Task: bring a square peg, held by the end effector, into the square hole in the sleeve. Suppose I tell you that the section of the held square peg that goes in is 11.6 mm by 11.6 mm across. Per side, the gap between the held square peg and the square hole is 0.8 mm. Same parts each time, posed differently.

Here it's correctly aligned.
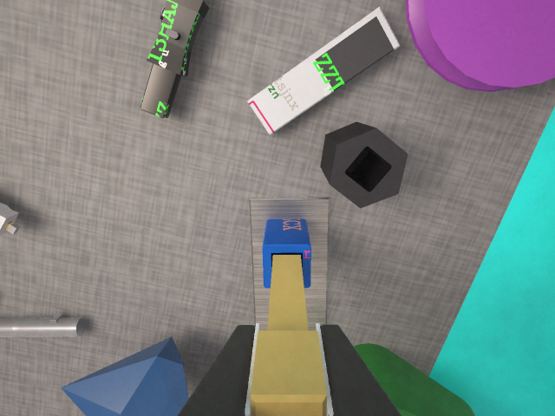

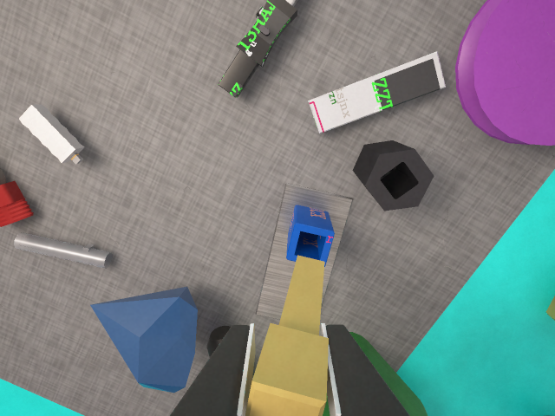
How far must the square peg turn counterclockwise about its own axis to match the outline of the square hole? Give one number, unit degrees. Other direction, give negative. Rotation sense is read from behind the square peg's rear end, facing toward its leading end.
-2
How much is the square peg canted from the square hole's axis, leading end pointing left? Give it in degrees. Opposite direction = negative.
-6
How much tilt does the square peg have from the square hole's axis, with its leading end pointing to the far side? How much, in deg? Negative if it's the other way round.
2
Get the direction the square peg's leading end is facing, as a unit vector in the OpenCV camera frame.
[0.16, -0.26, 0.95]

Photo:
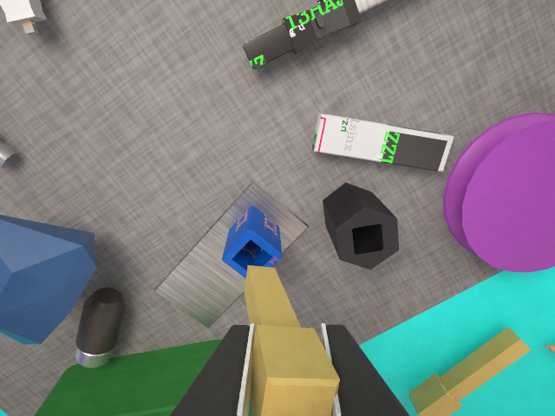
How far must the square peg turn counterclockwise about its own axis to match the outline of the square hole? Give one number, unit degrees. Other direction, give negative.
-33
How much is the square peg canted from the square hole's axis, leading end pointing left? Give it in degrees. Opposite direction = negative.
7
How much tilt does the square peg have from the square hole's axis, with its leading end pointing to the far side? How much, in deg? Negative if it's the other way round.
9
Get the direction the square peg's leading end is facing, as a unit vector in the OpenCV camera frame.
[-0.16, -0.18, 0.97]

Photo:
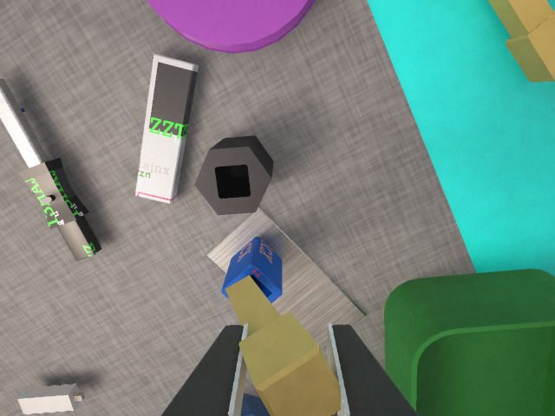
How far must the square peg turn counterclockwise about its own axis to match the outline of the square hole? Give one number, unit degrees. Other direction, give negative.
18
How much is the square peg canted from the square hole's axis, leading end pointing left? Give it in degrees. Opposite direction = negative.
13
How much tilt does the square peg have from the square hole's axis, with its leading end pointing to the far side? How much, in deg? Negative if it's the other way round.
16
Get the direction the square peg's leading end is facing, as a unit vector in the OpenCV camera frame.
[-0.26, -0.06, 0.96]

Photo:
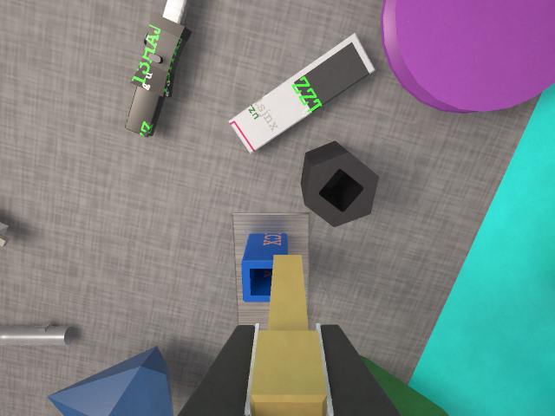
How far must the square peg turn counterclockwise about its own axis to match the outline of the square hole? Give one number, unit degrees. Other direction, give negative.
0
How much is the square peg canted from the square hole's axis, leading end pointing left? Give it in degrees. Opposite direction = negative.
0
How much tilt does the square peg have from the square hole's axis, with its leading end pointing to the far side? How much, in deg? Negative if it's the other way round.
0
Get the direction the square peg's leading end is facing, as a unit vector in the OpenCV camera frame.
[0.02, -0.29, 0.96]

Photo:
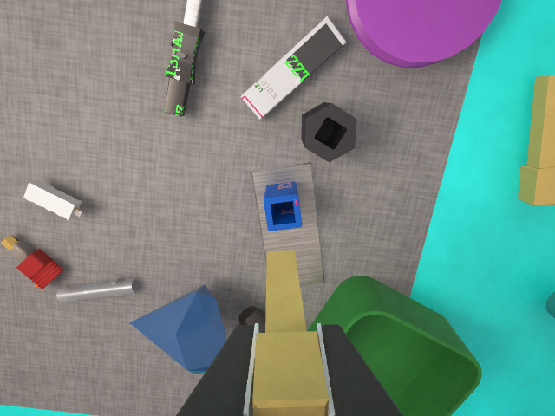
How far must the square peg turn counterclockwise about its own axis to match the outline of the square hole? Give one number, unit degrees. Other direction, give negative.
7
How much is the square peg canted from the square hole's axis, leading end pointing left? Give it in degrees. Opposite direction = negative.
2
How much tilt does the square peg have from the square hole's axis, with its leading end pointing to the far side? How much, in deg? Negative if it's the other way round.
-2
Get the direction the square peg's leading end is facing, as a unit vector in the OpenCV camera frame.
[-0.02, -0.32, 0.95]

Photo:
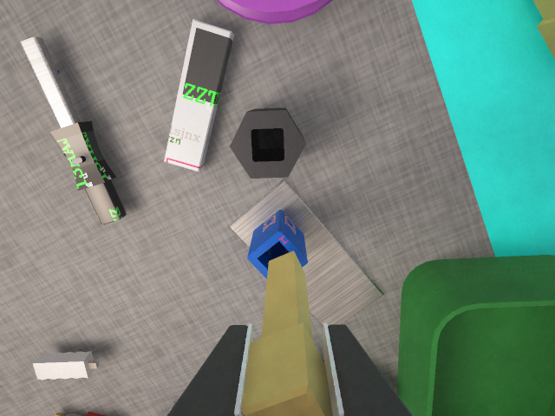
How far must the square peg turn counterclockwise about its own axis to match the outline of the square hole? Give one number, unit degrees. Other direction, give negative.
16
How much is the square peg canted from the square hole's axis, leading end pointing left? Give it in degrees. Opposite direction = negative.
0
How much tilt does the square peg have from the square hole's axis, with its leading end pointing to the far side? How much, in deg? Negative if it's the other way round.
0
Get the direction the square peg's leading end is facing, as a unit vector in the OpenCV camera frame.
[0.02, -0.29, 0.96]

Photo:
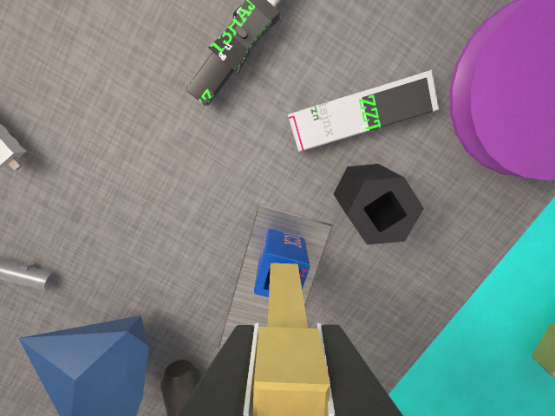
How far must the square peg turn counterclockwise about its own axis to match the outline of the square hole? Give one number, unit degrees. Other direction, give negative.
-13
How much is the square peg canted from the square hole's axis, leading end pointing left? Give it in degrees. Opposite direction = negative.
1
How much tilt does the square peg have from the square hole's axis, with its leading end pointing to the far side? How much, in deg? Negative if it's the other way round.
3
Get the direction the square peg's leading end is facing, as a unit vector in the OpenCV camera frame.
[0.00, -0.21, 0.98]
